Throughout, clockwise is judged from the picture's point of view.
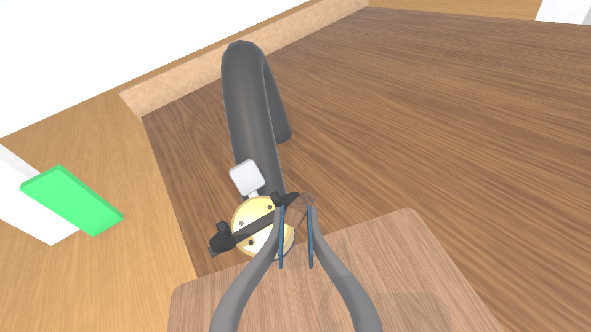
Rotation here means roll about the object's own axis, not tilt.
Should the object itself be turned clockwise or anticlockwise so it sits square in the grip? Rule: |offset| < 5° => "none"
anticlockwise
